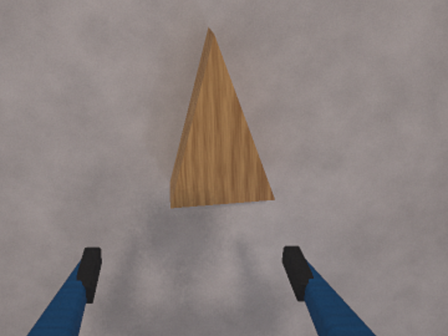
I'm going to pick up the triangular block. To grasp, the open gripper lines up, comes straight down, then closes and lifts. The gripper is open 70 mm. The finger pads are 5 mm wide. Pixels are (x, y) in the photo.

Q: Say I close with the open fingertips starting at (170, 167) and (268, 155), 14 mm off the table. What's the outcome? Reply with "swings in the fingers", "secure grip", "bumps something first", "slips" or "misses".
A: secure grip
